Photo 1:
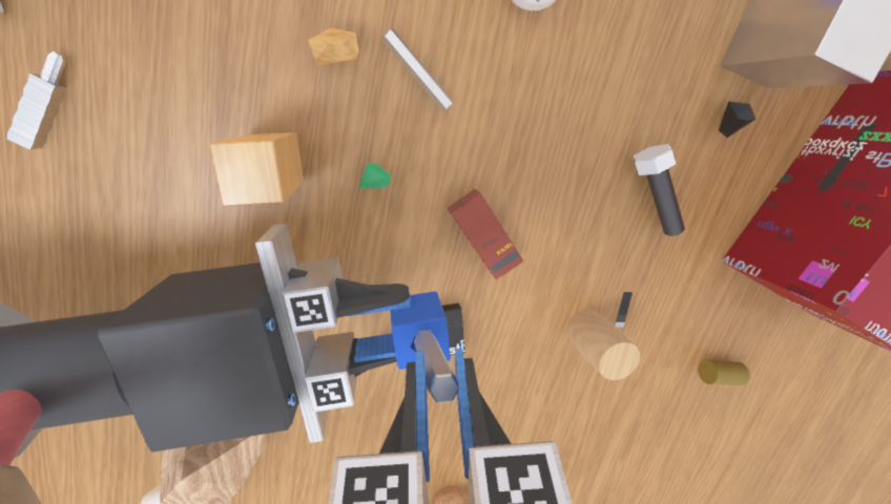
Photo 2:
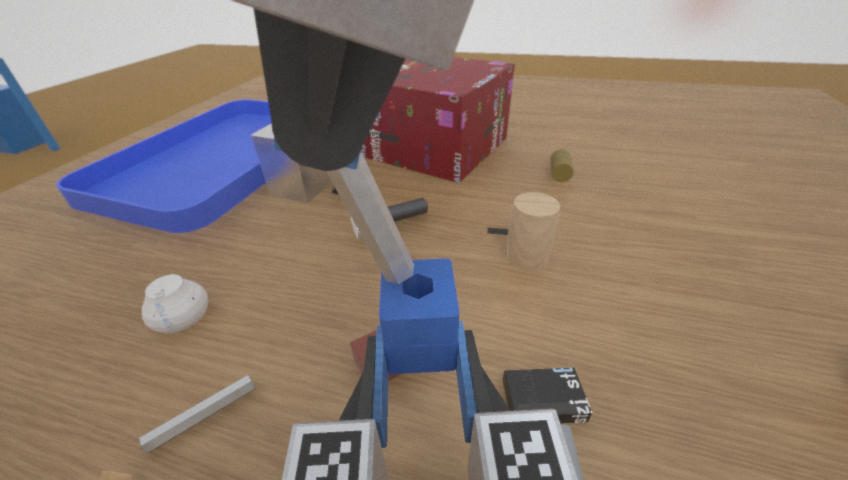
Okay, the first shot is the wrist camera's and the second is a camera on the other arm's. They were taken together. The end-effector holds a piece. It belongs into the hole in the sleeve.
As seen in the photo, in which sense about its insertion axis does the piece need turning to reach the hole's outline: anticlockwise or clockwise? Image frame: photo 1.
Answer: anticlockwise
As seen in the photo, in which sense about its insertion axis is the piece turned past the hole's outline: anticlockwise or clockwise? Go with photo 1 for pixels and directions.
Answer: clockwise
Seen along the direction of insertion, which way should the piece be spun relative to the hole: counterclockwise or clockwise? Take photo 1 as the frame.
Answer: It should be spun counterclockwise.
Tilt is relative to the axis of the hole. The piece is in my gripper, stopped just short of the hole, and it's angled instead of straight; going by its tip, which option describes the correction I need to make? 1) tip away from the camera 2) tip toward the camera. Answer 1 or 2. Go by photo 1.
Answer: 2
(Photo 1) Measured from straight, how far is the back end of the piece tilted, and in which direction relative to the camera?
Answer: 17°, toward the camera
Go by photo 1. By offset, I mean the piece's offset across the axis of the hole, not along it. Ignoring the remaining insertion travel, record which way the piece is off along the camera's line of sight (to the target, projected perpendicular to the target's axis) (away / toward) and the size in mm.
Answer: Toward, 4.1 mm
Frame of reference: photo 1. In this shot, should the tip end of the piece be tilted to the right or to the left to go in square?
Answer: It should be tilted to the right.
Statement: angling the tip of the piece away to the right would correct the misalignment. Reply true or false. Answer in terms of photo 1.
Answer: true
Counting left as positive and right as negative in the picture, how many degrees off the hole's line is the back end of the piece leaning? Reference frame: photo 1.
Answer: -3°
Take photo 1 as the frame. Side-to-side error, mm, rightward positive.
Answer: 1.5 mm
